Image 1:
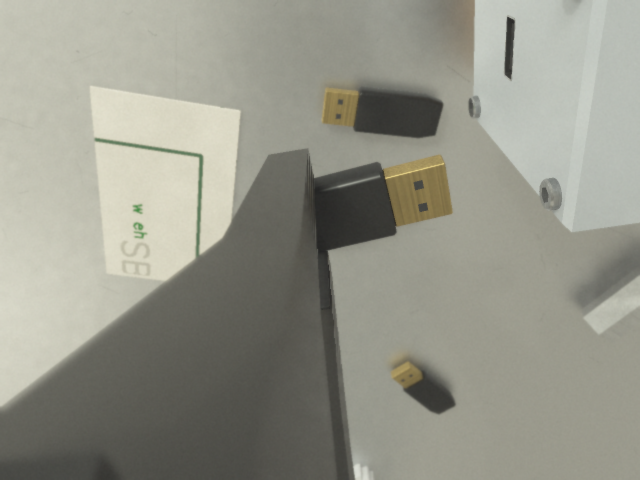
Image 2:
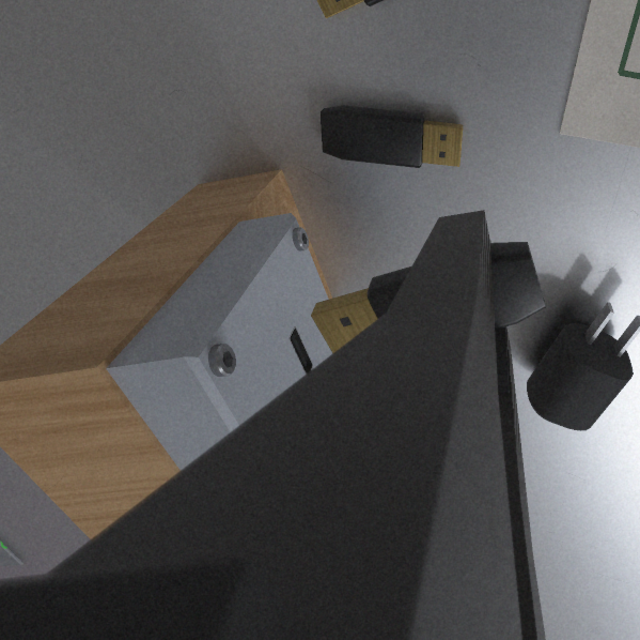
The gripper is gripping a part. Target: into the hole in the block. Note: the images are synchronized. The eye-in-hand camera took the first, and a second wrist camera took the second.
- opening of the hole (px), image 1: [509, 48]
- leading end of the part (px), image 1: [447, 184]
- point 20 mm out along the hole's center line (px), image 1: [416, 65]
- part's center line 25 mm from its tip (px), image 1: [328, 213]
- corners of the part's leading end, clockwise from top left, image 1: [440, 153], [445, 162], [453, 214], [448, 203]
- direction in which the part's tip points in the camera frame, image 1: [0.96, -0.22, -0.18]
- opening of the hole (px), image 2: [301, 352]
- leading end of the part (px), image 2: [326, 333]
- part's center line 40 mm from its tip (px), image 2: [524, 278]
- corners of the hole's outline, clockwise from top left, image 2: [295, 327], [312, 365], [307, 377], [289, 338]
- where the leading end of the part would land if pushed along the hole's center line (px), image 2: [236, 346]
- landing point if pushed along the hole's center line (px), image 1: [541, 169]

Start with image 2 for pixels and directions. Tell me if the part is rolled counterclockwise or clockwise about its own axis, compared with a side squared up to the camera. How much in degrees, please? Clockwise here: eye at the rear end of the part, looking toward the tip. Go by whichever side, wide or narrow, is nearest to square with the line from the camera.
counterclockwise, 29.8°

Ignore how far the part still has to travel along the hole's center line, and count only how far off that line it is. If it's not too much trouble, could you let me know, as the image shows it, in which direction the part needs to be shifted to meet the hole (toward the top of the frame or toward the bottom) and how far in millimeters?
Toward the bottom of the frame, 3.3 mm

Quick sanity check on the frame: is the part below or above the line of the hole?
Above

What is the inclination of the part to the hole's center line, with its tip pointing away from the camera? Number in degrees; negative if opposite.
2.3

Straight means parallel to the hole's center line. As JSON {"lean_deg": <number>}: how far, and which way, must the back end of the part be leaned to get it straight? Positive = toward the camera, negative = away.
{"lean_deg": -2.3}

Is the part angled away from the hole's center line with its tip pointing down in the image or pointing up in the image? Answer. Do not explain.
down

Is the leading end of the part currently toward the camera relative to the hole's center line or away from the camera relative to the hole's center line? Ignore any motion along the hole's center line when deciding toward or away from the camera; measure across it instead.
toward

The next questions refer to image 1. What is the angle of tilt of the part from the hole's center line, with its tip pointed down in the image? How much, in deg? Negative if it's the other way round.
-5.7

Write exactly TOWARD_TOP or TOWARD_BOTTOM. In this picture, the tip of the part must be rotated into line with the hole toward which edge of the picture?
TOWARD_BOTTOM

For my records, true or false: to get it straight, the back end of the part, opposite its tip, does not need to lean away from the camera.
True

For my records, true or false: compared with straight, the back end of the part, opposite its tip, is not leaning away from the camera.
False
